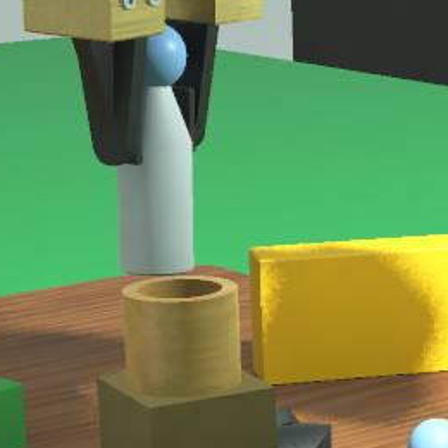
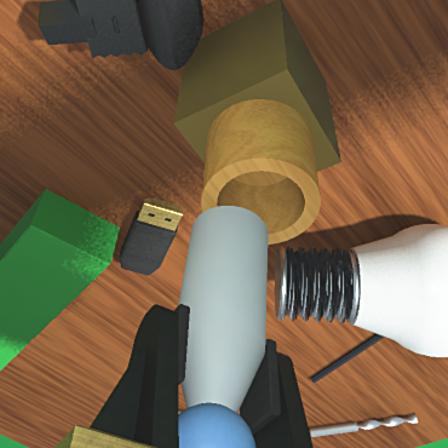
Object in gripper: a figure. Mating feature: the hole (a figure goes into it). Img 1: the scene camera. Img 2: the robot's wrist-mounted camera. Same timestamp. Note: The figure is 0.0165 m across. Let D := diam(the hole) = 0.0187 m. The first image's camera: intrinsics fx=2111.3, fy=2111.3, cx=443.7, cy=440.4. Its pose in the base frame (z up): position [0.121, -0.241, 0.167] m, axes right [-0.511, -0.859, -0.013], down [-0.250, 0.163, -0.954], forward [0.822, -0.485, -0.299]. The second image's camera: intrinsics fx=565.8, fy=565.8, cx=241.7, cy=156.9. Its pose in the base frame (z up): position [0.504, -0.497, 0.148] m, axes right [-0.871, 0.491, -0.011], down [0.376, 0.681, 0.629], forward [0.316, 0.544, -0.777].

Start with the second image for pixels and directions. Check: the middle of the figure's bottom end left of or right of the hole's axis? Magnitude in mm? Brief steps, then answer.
Leading end at [230, 232], hole at [260, 204]
Gap along the axis ≈ 2.8 mm
Pushed straight in, it lands at [230, 222]
Its miss has a component of 30.3 px left
Scale that way ≈ 4.62 px/mm
Offset = 30.3 / 4.62 = 6.6 mm
Answer: left, 6.6 mm
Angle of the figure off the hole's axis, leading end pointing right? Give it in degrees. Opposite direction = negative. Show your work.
Leading end at [230, 232]
30 mm back along its center line: [217, 355]
If it were straight, that would be at [225, 358]
The difference has a component of 7.5 px left
At about 5.75 px/mm, that's 7.5 / 5.75 = 1.3 mm
Its tail end leans asin(1.3 / 30) = 2° that way, so its leading end points right
Answer: 2
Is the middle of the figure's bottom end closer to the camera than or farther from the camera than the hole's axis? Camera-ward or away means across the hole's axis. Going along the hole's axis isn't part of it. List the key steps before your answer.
The second image: leading end at [230, 232], hole at [260, 204]
The first image: leading end at [156, 269], hole at [179, 288]
Let g be the gap along the axis, d the offset away from the second image's camera, and s the offset to the right in the second image
s ≈ -6.6 mm
In the second image it looks 5.9 mm out along the axis: 0.69 g + 0.72 d + 0.03 s = 5.9
In the first image it looks -4.9 mm across the axis (right is positive): -0.99 d - 0.11 s = -4.9
Solving: g = 2.9 mm, d = 5.7 mm
Answer: farther
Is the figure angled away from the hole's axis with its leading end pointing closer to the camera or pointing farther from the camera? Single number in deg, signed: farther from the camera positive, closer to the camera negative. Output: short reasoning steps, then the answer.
Leading end at [230, 232]
30 mm back along its center line: [217, 355]
If it were straight, that would be at [225, 358]
The difference has a component of 2.8 px closer to the camera
At about 3.2 px/mm, that's 2.8 / 3.2 = 0.9 mm
Its tail end leans asin(0.9 / 30) = 2° that way, so its leading end points farther from the camera
Answer: 2
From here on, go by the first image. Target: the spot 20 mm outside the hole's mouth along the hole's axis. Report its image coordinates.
[175, 199]
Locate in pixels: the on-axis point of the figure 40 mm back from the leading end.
[153, 89]
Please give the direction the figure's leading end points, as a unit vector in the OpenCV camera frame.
[-0.02, 0.97, 0.26]
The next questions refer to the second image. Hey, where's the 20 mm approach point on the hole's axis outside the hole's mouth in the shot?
[262, 279]
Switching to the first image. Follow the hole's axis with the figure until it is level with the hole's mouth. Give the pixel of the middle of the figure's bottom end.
[157, 282]
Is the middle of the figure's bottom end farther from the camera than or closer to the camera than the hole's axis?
farther
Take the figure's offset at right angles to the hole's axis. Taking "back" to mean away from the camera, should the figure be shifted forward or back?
forward
